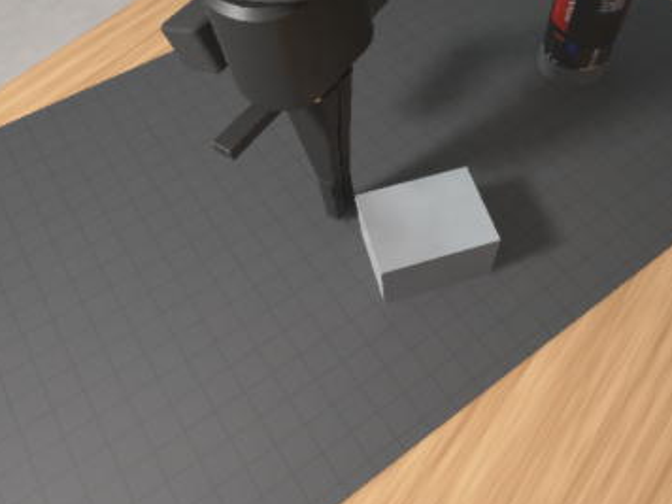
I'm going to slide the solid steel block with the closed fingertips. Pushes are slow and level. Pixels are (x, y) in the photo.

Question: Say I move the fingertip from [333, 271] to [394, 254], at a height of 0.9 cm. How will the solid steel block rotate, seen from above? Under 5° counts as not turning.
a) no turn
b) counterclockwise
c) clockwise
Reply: a
